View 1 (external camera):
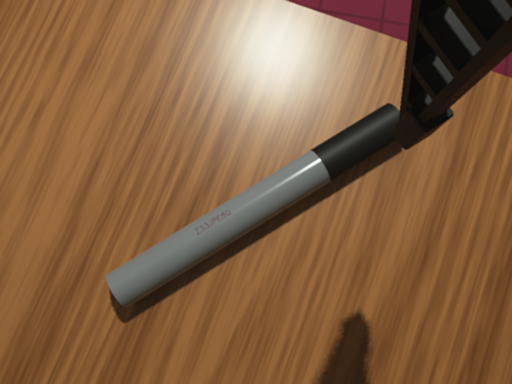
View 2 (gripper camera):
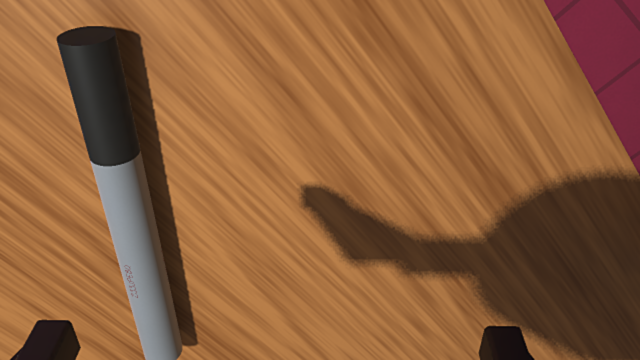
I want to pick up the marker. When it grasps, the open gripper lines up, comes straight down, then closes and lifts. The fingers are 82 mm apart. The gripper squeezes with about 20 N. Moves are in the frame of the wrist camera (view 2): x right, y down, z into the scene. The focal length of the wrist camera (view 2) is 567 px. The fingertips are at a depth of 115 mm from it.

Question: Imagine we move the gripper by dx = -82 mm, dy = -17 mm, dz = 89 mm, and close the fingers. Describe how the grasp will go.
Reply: It's held firmly, and lifts cleanly.
